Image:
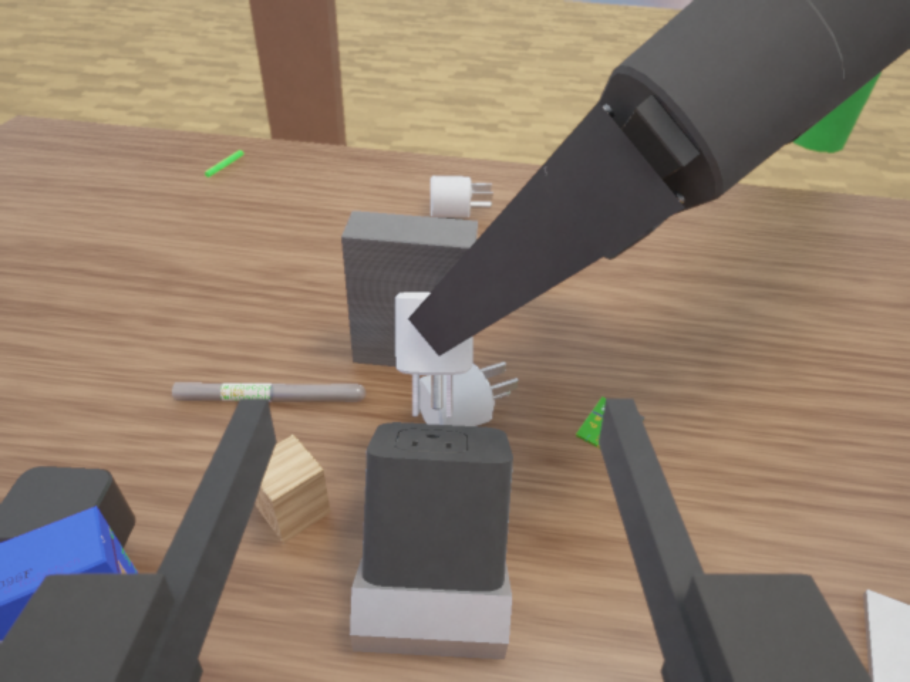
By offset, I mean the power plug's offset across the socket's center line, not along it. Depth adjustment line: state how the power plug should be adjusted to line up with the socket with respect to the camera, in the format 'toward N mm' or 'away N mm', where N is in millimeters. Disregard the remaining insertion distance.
toward 5.6 mm
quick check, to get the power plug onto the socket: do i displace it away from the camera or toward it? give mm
toward the camera, 5.6 mm
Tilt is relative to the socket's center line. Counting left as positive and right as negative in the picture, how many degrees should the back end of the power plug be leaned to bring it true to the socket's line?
-3°
